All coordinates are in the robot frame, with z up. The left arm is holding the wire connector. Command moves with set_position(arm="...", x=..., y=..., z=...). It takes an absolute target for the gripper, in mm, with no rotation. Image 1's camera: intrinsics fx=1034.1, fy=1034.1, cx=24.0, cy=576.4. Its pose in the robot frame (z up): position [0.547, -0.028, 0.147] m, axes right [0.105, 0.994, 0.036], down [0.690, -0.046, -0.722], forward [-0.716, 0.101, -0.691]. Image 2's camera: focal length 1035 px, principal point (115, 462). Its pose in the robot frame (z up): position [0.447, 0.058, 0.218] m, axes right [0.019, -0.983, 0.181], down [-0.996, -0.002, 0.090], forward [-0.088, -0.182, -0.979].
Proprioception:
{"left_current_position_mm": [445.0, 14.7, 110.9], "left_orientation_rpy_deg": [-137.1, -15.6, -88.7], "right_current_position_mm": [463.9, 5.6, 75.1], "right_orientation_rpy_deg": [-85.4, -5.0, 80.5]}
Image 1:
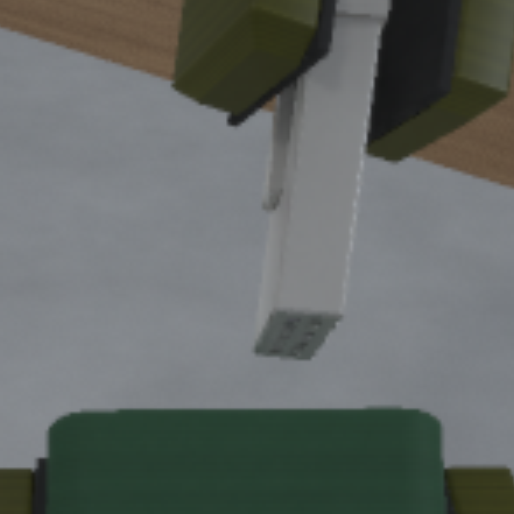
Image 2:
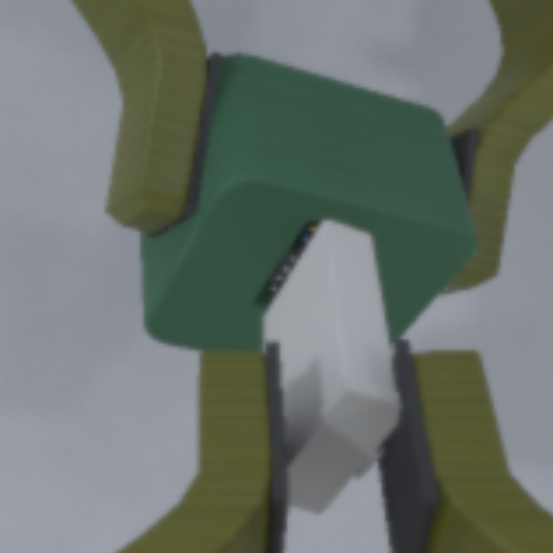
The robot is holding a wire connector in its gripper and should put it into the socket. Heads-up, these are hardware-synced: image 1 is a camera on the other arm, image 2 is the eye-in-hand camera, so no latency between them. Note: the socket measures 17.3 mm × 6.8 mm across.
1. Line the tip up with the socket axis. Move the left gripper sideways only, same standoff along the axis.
set_position(arm="left", x=440.1, y=13.0, z=104.7)
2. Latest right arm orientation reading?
[-85.4, -5.0, 80.5]
